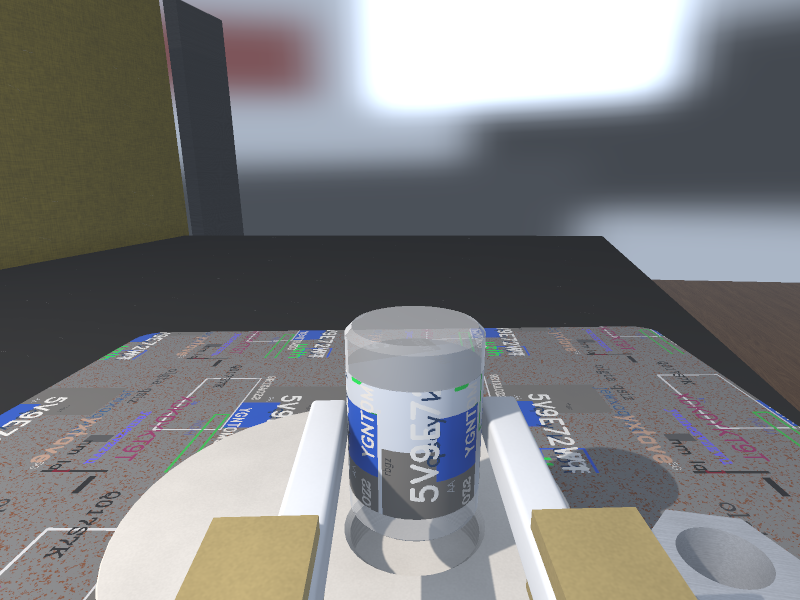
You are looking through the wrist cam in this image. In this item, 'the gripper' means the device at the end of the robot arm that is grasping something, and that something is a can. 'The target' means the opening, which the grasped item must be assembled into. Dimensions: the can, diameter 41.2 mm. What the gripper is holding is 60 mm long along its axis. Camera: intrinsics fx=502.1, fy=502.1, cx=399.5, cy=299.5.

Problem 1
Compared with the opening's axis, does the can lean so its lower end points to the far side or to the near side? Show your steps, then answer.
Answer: If it were straight, the can would be seen about 54° from end-on
It's seen about 53° from end-on
Its back end leans 54 - 53 = 1° to the near side, so its lower end points to the far side
So: far side
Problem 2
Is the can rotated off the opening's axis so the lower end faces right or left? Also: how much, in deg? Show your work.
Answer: Lower end at (413, 499)
50 mm back along its center line: (414, 355)
If it were straight, that would be at (410, 354)
The difference has a component of 4.4 px right
At about 3.34 px/mm, that's 4.4 / 3.34 = 1.3 mm
Its back end leans asin(1.3 / 50) = 1° that way, so its lower end points left
So: left, 1°
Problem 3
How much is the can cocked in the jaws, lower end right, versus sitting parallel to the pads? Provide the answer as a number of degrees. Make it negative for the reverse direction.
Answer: -1
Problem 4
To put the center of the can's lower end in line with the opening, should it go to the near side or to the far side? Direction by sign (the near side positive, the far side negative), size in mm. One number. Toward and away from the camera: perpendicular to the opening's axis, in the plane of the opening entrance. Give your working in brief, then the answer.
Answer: Lower end at (413, 499), opening at (414, 522)
Gap along the axis ≈ 13.1 mm
Pushed straight in, it lands at (414, 534)
Its miss has a component of 12.2 px to the near side
Scale that way ≈ 2.03 px/mm
Offset = 12.2 / 2.03 = 6.0 mm
So: -6.0
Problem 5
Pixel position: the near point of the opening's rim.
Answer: (415, 571)
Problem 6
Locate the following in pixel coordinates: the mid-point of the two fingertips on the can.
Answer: (413, 413)
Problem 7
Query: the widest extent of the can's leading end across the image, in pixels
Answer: 115 px
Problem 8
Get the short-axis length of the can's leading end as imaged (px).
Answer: 75 px
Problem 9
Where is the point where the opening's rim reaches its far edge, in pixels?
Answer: (413, 483)
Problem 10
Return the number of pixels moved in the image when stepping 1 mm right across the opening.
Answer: 2.9
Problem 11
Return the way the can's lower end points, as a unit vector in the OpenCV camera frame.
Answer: [0.00, 0.96, 0.27]
